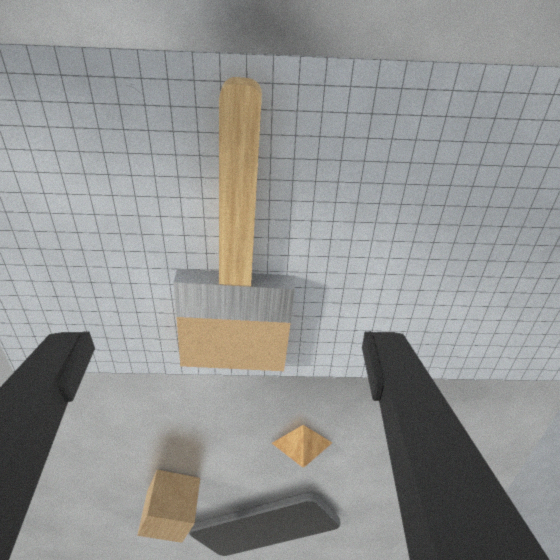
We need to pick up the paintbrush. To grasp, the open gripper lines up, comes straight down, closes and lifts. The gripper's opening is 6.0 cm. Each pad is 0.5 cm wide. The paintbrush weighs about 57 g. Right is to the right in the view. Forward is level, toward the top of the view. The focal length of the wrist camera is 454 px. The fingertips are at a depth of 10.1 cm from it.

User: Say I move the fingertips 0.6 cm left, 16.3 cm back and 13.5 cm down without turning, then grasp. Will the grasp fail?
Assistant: Yes

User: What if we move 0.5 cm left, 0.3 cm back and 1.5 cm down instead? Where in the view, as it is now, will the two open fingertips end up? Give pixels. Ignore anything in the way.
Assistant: (93, 306) and (331, 306)
